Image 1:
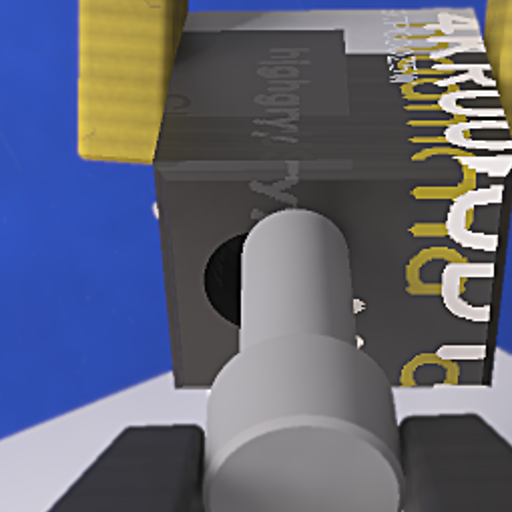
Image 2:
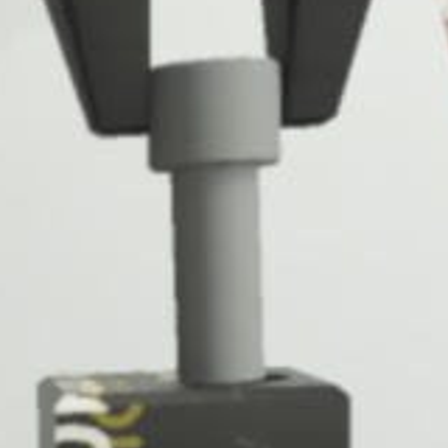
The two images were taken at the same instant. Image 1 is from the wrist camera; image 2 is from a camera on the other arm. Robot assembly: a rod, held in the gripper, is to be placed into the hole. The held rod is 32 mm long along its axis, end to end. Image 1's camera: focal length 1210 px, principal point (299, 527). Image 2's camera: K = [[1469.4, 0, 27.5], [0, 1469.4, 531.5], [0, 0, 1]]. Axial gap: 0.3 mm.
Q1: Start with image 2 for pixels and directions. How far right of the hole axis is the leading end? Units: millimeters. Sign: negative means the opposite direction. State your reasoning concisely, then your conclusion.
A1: Leading end at (220, 378), hole at (245, 377)
Gap along the axis ≈ 0.3 mm
Pushed straight in, it lands at (220, 381)
Its miss has a component of 24.4 px left
Scale that way ≈ 9.3 px/mm
Offset = 24.4 / 9.3 = 2.6 mm
=> -2.6
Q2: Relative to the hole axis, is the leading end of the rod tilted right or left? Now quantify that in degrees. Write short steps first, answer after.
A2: Leading end at (220, 378)
30 mm back along its center line: (211, 89)
If it were straight, that would be at (220, 88)
The difference has a component of 8.5 px left
At about 9.75 px/mm, that's 8.5 / 9.75 = 0.9 mm
Its back end leans asin(0.9 / 30) = 2° that way, so its leading end points right
=> Right, 2 deg
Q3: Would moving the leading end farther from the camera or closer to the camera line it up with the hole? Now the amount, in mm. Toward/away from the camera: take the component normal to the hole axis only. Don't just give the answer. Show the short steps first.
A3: Image 2: leading end at (220, 378), hole at (245, 377)
Image 1: leading end at (295, 257), hole at (259, 282)
Let g be the gap along the axis, d the offset away from image 2's camera, and s the offset to the right in image 2
s ≈ -2.6 mm
In image 2 it looks 0.0 mm out along the axis: 0.99 g + 0.1 d = 0.0
In image 1 it looks -2.3 mm out along the axis: 0.5 g + 0.86 d - 0.11 s = -2.3
Solving: g = 0.3 mm, d = -3.2 mm
=> Farther, 3.2 mm
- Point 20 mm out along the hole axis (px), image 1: (251, 415)
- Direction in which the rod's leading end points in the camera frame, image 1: [-0.02, -0.67, 0.74]
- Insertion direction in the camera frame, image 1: [0.01, -0.66, 0.75]
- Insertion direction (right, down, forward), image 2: [0.03, 0.98, 0.20]
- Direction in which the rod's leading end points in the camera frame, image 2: [0.06, 0.98, 0.19]
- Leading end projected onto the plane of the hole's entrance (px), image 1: (295, 256)
